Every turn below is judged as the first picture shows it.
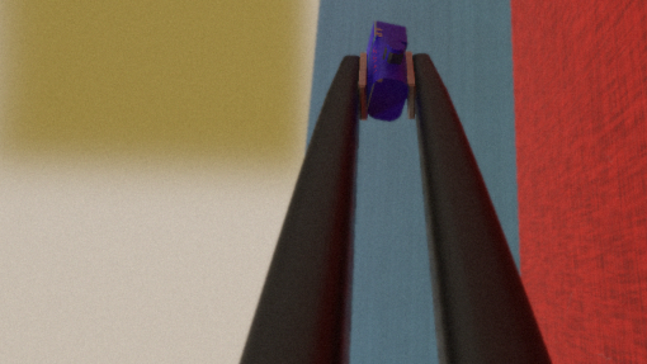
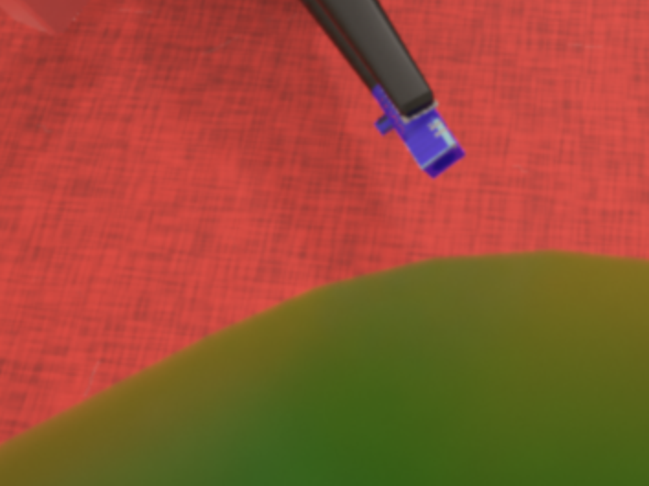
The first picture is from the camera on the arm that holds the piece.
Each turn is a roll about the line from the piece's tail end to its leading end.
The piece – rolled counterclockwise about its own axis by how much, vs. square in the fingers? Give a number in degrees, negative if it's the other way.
-15

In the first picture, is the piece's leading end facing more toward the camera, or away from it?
away
